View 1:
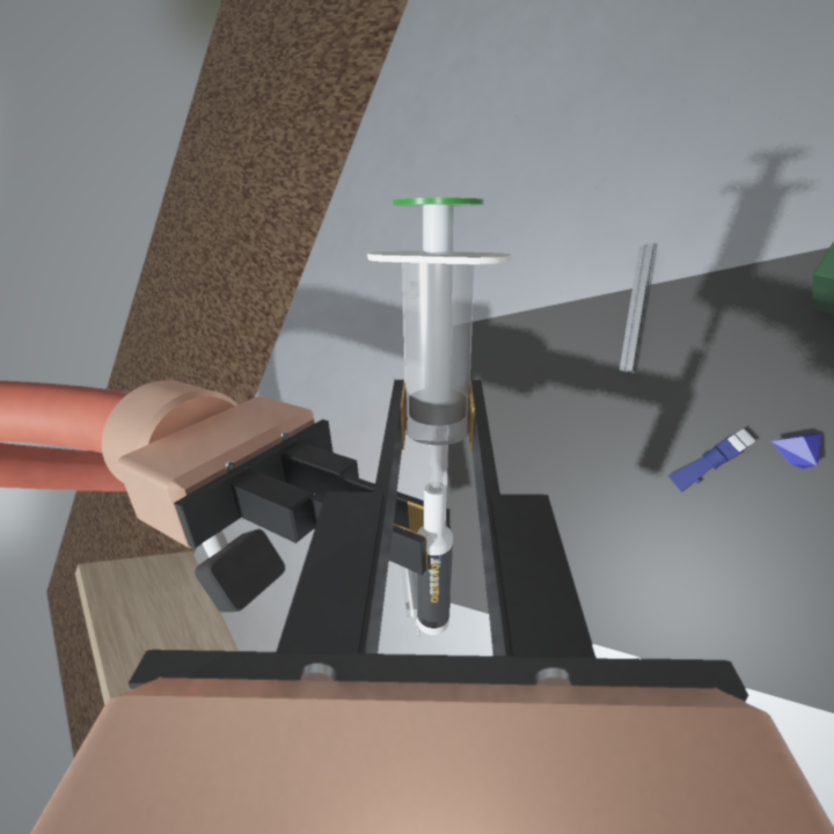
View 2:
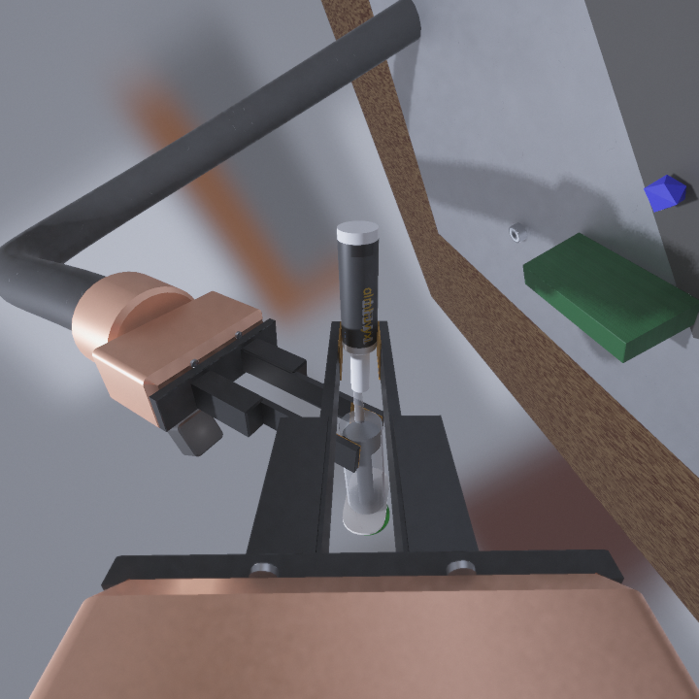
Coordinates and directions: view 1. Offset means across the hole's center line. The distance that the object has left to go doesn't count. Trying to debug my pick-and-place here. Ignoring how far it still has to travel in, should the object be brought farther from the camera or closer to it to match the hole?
Farther
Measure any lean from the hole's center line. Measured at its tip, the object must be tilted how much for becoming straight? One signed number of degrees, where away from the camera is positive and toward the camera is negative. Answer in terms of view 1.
+4°
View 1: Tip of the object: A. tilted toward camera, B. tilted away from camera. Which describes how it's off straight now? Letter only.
A
